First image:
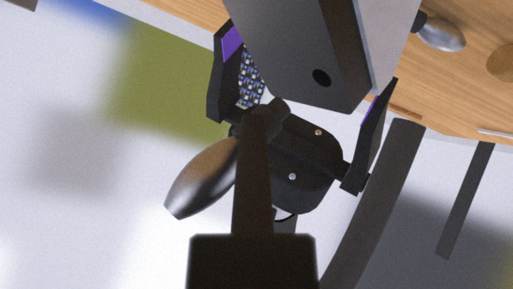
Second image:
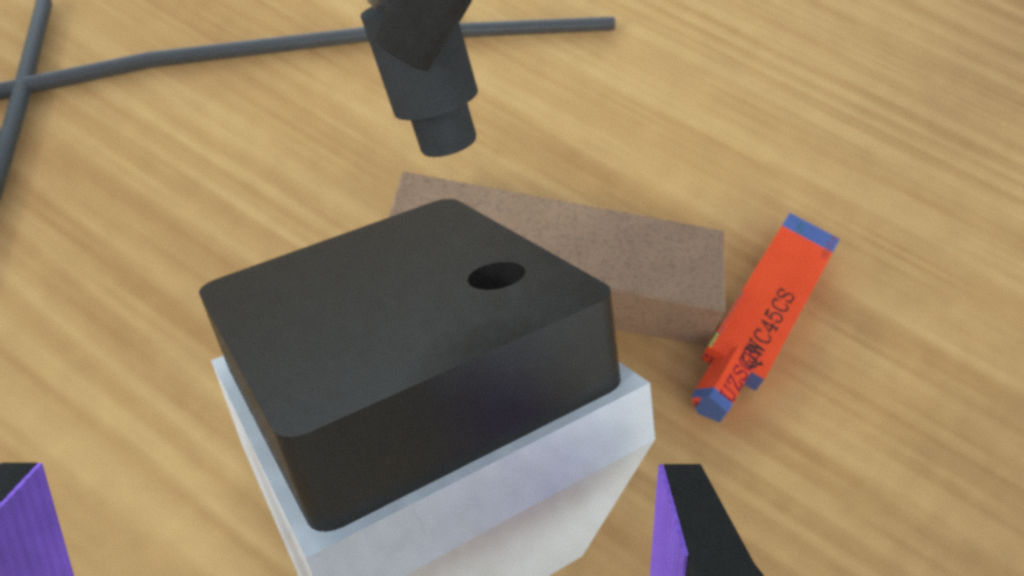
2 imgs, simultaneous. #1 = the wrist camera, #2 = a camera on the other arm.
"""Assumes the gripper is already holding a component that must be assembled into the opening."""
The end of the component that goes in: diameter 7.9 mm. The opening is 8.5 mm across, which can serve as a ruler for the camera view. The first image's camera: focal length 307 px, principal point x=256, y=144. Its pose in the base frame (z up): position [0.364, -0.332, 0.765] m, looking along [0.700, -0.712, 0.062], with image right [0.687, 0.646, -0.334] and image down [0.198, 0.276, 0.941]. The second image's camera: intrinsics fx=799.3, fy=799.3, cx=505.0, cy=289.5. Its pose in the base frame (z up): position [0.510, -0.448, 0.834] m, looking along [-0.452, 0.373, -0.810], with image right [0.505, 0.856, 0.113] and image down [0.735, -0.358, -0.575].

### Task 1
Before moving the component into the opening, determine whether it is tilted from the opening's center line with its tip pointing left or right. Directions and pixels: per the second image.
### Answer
right
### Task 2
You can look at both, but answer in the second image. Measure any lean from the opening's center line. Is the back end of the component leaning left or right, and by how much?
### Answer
Left, 6°
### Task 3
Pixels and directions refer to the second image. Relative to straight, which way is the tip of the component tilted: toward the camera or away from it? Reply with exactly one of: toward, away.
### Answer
away
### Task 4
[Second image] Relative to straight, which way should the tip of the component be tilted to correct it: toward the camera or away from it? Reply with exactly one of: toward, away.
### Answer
toward
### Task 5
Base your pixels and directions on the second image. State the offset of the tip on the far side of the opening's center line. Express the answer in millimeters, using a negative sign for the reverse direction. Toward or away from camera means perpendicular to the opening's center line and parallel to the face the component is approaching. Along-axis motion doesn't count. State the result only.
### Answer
2.9
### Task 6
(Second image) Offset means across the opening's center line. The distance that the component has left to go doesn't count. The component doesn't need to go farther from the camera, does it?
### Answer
No, it doesn't.
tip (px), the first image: x=282, y=105
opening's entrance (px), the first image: x=321, y=78
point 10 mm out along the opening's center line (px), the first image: x=305, y=96
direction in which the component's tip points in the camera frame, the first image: [0.70, -0.68, 0.21]
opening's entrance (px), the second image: x=496, y=275
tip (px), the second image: x=449, y=144
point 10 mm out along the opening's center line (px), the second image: x=484, y=212
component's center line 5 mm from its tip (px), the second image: x=438, y=110
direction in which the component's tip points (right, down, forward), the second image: [0.25, 0.82, 0.52]
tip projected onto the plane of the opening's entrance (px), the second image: x=474, y=270
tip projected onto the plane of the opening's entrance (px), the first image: x=315, y=69
